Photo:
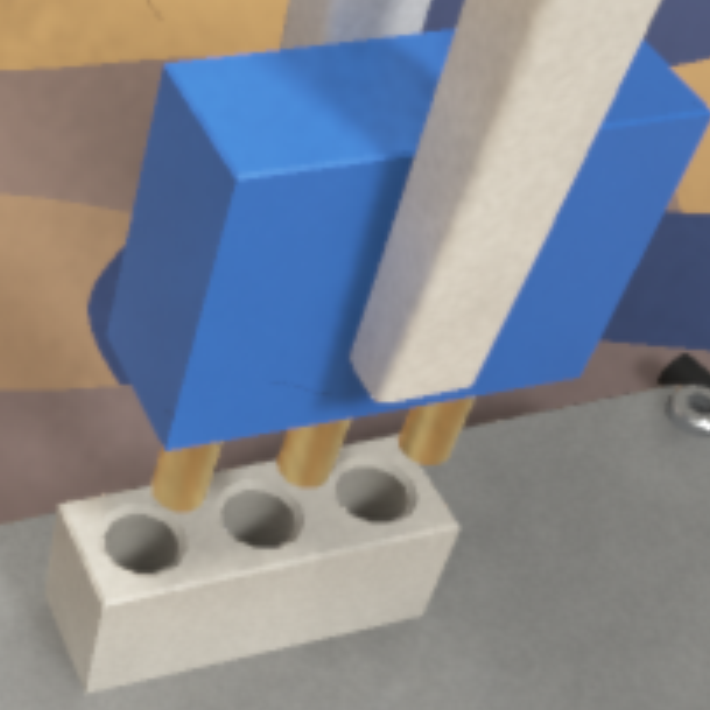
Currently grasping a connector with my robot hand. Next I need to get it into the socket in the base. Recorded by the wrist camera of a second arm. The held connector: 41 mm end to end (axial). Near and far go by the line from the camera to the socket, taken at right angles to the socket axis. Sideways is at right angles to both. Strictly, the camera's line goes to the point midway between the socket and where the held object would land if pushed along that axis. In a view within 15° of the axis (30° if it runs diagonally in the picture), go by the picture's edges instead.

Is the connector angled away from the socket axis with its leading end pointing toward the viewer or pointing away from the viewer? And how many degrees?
Toward, 1 degree
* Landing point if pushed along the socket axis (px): (277, 550)
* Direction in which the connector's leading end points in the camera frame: [-0.07, 0.67, 0.74]
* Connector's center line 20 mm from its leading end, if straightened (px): (354, 305)
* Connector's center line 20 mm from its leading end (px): (362, 303)
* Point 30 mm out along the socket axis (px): (326, 284)
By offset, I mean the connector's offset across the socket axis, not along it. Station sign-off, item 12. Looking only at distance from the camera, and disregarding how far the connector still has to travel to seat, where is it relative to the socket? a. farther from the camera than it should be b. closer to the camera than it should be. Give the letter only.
b
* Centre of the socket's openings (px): (259, 513)
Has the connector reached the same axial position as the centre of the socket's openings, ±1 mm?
No
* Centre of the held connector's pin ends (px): (303, 468)
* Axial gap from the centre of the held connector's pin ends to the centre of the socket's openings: 11.9 mm
